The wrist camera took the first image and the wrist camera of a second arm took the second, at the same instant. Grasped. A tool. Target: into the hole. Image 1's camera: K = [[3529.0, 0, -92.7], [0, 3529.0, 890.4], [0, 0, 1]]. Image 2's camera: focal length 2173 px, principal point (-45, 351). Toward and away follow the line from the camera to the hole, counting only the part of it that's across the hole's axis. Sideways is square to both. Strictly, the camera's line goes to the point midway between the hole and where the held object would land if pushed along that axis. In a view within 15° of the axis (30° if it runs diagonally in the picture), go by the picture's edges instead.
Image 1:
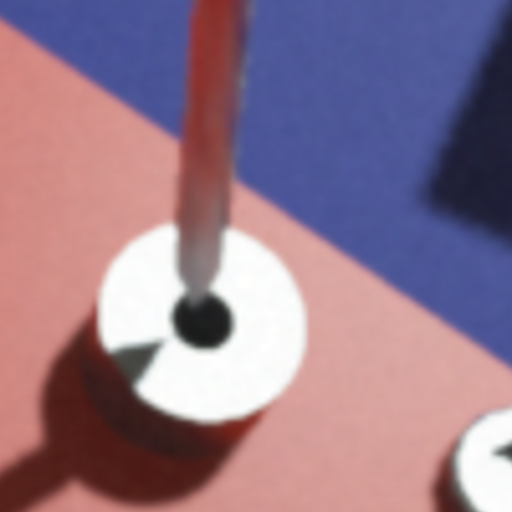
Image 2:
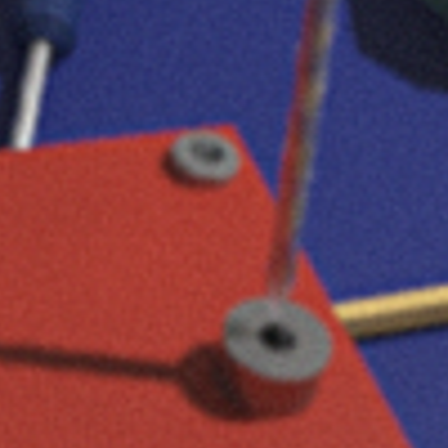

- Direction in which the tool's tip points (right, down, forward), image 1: [0.03, 0.32, 0.95]
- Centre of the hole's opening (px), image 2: (277, 337)
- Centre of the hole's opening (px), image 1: (202, 320)
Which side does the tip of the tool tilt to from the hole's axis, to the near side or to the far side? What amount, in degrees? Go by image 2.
8° to the near side
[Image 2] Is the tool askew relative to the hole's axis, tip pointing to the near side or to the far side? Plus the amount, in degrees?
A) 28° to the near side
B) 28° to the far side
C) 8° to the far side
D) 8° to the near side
D
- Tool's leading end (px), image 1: (194, 304)
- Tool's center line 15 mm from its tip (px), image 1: (209, 141)
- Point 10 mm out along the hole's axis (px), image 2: (304, 259)
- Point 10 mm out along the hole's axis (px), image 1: (253, 234)
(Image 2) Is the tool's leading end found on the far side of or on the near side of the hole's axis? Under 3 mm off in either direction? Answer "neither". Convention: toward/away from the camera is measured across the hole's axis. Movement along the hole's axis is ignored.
neither
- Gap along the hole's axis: 2 mm
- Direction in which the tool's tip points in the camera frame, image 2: [-0.03, 0.80, 0.60]
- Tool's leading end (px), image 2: (274, 318)
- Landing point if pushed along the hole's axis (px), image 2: (269, 332)
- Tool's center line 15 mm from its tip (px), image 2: (295, 177)
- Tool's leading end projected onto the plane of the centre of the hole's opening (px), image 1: (185, 319)
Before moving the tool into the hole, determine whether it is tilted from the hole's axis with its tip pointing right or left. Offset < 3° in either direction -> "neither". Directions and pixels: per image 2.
Right
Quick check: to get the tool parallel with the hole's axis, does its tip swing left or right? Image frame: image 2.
Left
